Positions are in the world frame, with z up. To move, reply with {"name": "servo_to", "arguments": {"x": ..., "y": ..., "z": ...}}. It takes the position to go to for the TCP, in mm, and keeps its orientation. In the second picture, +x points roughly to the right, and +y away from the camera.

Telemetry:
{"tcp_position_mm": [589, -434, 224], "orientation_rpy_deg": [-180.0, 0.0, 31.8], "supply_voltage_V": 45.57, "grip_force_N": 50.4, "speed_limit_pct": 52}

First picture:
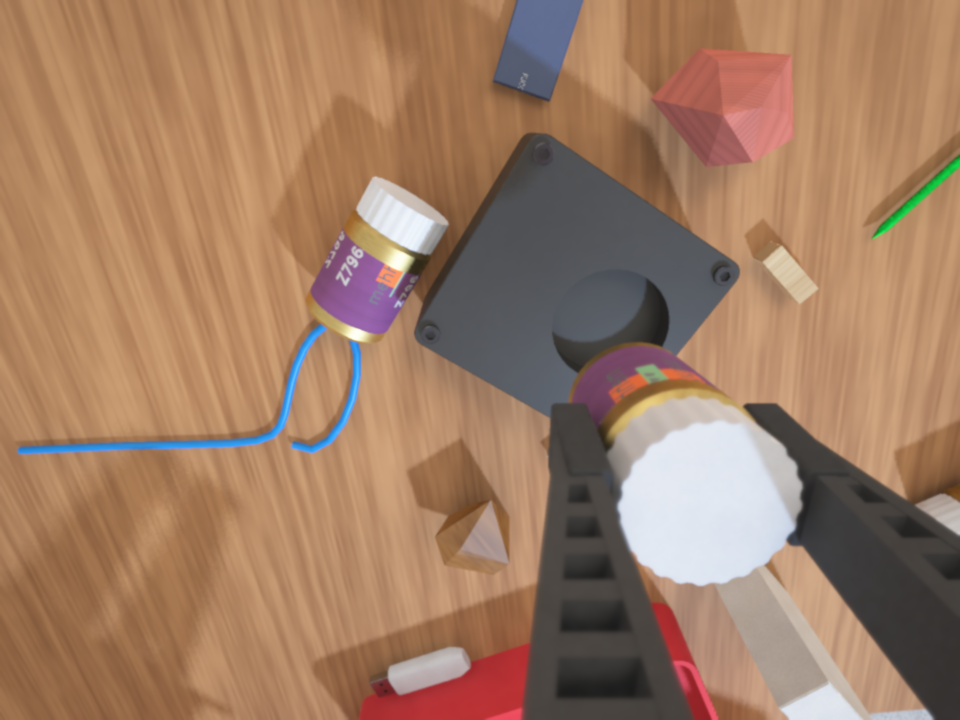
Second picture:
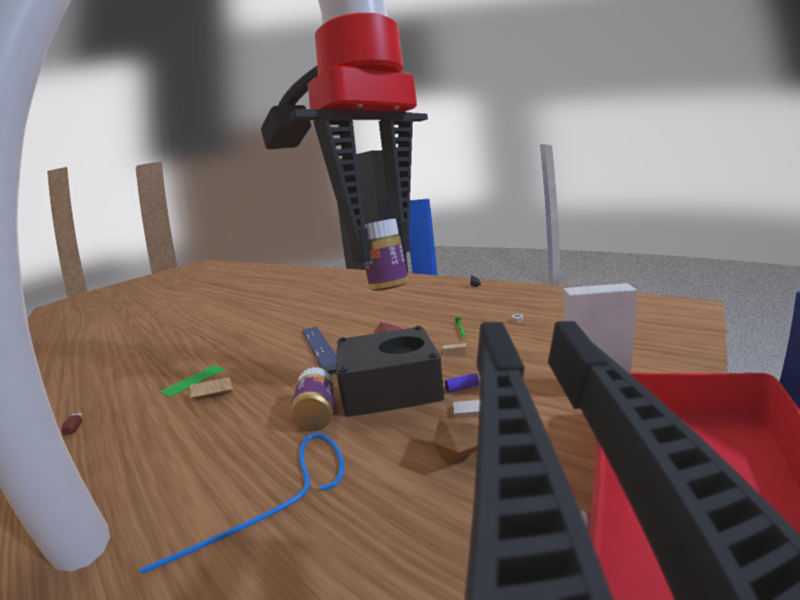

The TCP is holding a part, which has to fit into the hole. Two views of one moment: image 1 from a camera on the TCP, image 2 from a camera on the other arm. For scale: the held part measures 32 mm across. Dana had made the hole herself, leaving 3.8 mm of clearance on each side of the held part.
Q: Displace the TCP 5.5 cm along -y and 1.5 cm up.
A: {"name": "servo_to", "arguments": {"x": 589, "y": -489, "z": 239}}
